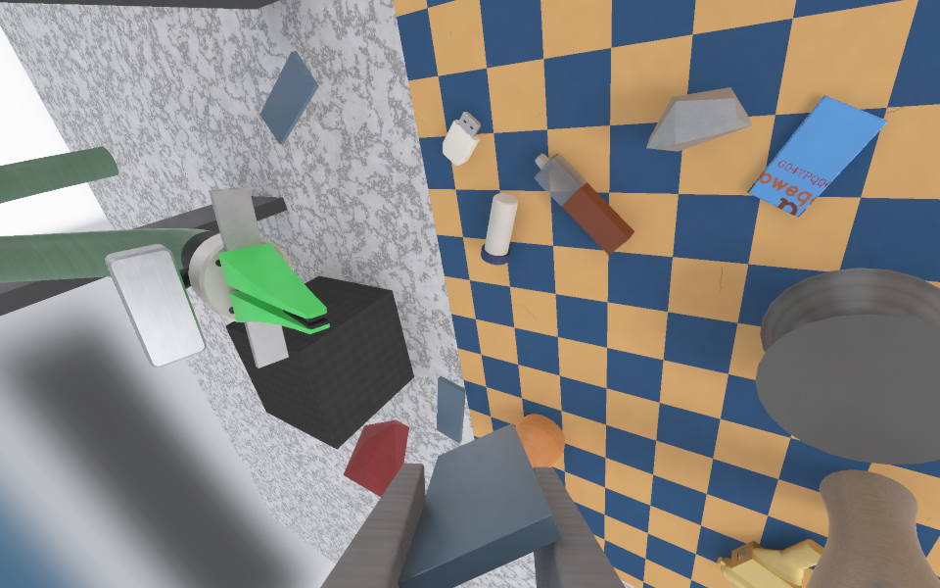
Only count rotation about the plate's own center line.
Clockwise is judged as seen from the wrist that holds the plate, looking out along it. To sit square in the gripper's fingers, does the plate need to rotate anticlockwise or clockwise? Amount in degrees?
24° clockwise
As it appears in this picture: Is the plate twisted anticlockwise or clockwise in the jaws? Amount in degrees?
24° anticlockwise
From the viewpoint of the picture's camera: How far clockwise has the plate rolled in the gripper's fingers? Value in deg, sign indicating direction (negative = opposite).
-24
